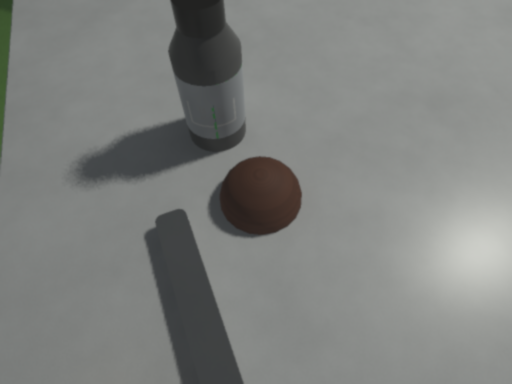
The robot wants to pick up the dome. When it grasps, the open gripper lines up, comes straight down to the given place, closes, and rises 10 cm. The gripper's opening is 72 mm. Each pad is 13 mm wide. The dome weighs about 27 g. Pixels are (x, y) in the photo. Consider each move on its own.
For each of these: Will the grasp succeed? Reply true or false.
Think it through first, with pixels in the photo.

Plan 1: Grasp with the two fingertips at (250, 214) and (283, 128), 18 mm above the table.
Way in: clear.
The fingers overlap it by 10 mm from their tips.
They meet a corner or a slope.
That's too steep for friction to hold.
Answer: false

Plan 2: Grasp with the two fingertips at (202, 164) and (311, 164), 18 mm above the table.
Way in: clear.
The fingers overlap it by 9 mm from their tips.
They meet a corner or a slope.
That's too steep for friction to hold.
Answer: false
